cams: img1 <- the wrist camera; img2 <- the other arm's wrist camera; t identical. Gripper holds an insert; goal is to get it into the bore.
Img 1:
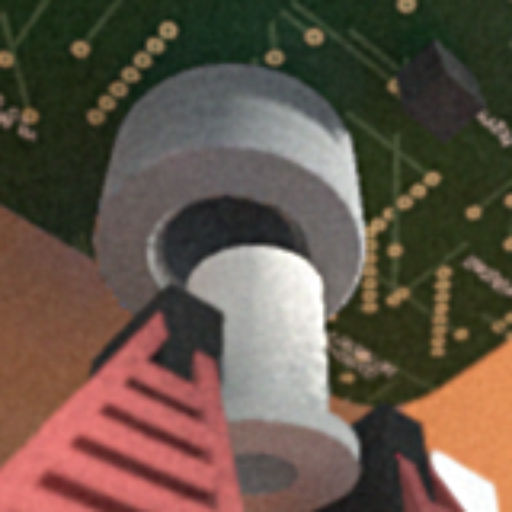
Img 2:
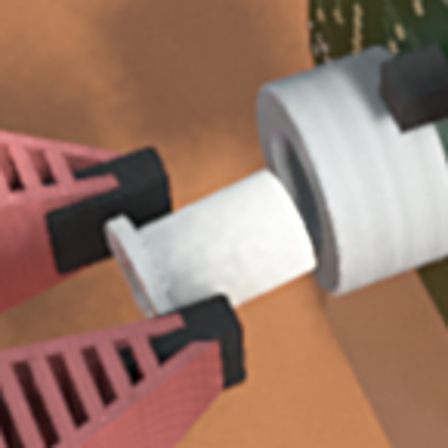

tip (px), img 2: x=287, y=219
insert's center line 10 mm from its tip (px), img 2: x=210, y=256
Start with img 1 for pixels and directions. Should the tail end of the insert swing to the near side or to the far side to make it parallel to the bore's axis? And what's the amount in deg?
near side, 6°
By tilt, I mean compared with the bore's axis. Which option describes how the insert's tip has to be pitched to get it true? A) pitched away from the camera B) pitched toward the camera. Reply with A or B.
A
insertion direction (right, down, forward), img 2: [0.91, -0.34, 0.23]
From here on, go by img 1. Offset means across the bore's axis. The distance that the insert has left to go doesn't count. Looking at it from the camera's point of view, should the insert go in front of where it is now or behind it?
front
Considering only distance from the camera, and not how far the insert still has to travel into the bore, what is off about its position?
It is too far from the camera
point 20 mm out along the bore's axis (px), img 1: x=220, y=427
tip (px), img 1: x=254, y=292
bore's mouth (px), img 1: x=228, y=258
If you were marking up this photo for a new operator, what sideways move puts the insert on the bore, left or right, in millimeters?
Left, 2.5 mm
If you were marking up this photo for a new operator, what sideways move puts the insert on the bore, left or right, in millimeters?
Left, 2.5 mm
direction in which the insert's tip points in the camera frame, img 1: [-0.01, -0.76, 0.65]
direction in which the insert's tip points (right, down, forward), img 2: [0.88, -0.44, 0.20]
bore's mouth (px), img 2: x=297, y=191
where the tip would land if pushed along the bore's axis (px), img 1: x=254, y=274
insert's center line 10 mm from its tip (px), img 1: x=253, y=380
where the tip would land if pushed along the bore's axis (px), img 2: x=308, y=212
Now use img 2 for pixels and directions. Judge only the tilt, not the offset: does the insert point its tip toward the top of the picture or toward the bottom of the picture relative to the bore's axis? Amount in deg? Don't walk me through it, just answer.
up, 6°
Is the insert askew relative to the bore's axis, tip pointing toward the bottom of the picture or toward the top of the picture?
up
